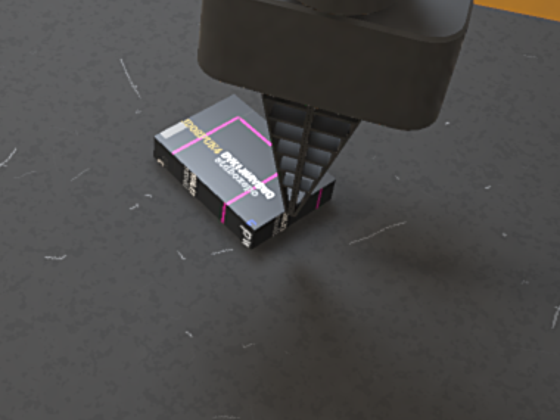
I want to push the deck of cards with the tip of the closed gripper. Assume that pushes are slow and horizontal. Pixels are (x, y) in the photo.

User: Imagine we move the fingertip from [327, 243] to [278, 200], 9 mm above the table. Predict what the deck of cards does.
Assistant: It slides along with almost no turn.
